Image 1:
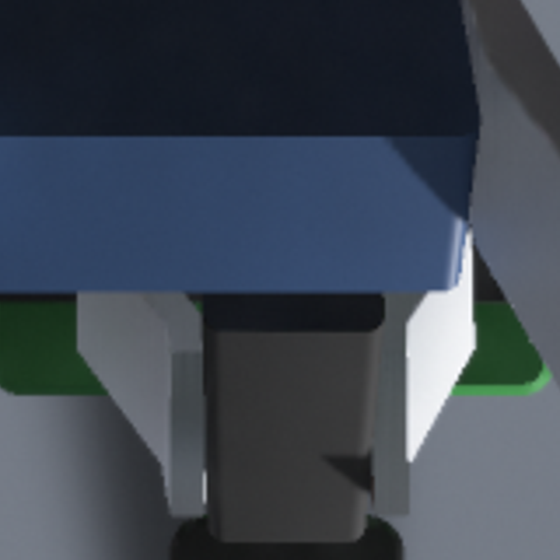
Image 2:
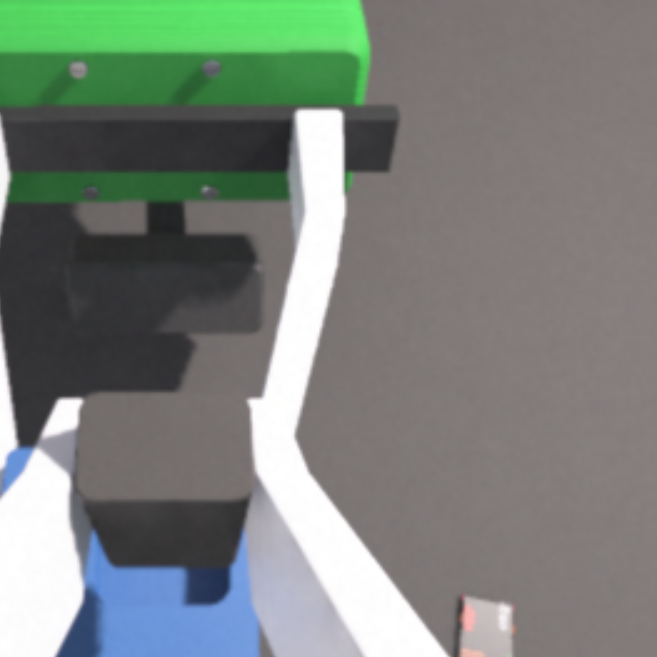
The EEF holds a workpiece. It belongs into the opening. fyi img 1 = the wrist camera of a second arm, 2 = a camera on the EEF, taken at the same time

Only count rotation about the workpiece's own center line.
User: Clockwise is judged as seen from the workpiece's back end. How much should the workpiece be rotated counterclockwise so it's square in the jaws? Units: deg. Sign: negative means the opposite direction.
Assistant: 0
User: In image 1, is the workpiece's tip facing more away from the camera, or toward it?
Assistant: Toward
